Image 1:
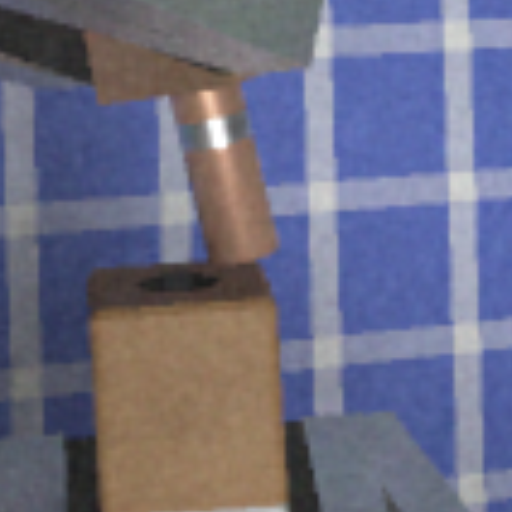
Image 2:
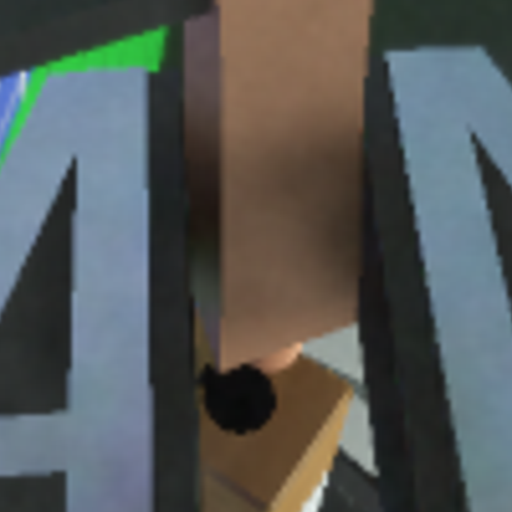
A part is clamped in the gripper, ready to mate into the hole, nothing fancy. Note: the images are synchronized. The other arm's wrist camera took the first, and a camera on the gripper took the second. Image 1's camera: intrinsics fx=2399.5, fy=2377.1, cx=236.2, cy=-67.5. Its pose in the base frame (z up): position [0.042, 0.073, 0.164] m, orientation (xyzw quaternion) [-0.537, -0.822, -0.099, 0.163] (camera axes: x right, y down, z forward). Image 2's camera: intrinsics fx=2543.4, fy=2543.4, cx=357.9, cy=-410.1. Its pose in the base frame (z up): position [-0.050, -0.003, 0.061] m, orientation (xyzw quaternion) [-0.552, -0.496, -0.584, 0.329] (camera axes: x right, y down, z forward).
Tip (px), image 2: (270, 340)
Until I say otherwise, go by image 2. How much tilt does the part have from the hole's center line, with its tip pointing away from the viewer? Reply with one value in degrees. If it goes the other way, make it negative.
+9
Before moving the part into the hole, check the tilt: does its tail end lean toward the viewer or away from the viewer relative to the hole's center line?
Toward
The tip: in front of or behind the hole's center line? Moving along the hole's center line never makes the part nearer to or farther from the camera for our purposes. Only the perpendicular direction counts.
Behind
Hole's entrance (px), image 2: (239, 398)
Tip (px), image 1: (244, 255)
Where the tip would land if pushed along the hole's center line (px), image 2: (267, 348)
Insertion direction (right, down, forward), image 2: [-0.14, 0.67, 0.73]
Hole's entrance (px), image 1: (178, 282)
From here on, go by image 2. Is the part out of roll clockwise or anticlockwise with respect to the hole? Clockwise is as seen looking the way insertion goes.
Clockwise
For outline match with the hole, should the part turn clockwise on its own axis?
No
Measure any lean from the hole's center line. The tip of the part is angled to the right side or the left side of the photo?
It is angled to the right side.
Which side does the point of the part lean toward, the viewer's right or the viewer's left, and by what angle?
The viewer's right, 4°
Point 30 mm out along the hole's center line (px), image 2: (305, 128)
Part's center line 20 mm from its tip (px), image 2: (271, 215)
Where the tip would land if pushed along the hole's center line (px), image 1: (246, 276)
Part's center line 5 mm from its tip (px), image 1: (222, 161)
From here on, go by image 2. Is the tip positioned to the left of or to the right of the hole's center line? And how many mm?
Right, 0.9 mm
